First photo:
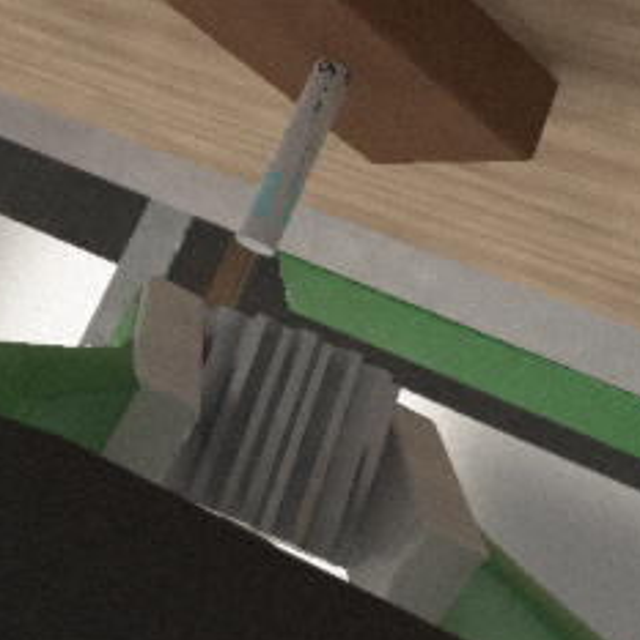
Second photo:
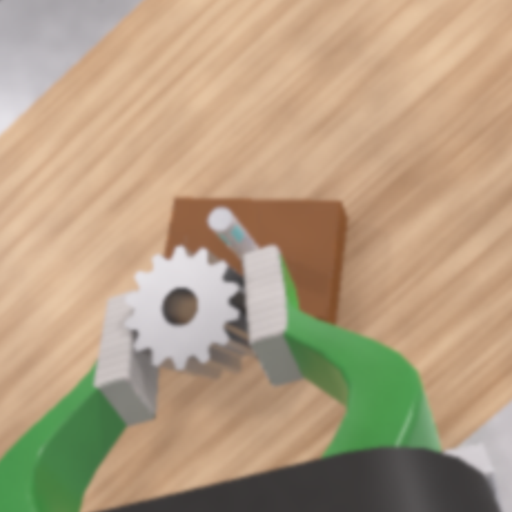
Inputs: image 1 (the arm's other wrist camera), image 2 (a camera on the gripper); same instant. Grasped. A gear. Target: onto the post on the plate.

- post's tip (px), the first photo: (254, 245)
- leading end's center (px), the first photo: (297, 350)
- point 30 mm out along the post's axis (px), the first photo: (182, 406)
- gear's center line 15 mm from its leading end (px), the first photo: (258, 460)
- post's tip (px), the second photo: (220, 219)
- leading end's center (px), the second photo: (215, 324)
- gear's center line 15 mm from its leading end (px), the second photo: (193, 313)
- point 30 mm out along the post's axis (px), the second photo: (184, 177)
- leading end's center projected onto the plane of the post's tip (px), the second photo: (237, 339)
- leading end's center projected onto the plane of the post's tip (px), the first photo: (350, 223)

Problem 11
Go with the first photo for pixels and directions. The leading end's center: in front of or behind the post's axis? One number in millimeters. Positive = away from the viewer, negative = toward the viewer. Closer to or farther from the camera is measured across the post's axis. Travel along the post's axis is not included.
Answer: -36.1

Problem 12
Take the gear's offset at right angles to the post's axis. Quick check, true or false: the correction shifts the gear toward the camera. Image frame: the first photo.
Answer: False

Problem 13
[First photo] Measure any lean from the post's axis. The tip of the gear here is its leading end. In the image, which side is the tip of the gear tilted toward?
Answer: Left

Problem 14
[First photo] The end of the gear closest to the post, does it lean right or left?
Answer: It leans left.

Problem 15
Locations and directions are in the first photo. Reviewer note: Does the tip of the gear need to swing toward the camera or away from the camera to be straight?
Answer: The tip needs to swing 2° toward the camera.

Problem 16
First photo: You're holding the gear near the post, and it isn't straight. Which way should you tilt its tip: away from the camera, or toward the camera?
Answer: toward
